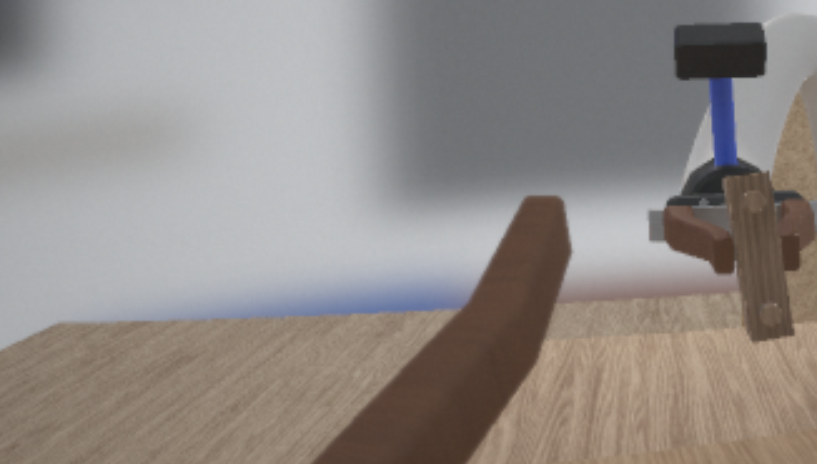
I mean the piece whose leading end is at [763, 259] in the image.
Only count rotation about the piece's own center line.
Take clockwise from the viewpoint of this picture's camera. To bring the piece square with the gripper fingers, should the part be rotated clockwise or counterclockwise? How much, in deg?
Clockwise, 6°
